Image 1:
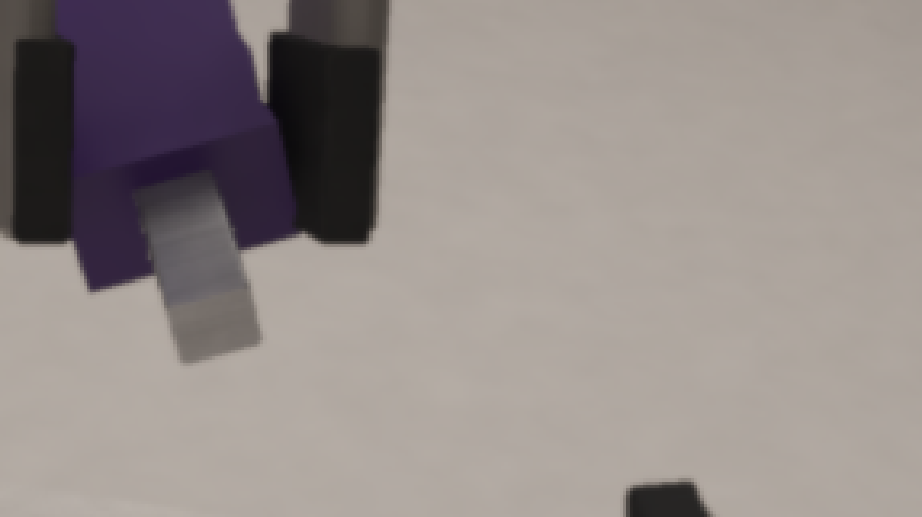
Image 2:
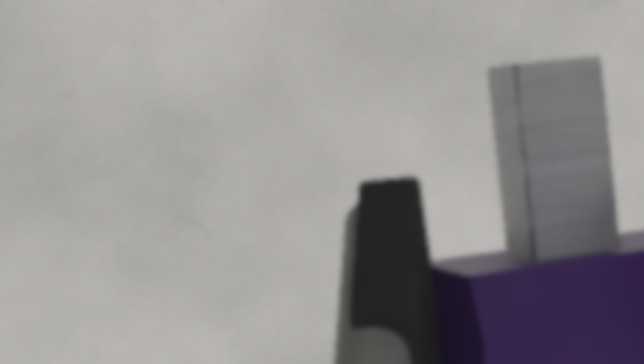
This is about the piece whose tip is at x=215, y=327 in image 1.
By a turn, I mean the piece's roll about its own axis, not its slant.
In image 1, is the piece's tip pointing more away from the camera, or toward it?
toward
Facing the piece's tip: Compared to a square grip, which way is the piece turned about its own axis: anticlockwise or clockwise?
anticlockwise
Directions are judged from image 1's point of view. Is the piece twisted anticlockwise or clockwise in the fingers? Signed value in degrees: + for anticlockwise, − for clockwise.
19.7
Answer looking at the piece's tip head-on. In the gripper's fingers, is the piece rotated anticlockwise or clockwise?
anticlockwise
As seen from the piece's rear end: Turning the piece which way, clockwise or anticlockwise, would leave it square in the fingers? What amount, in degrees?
19.7 degrees anticlockwise
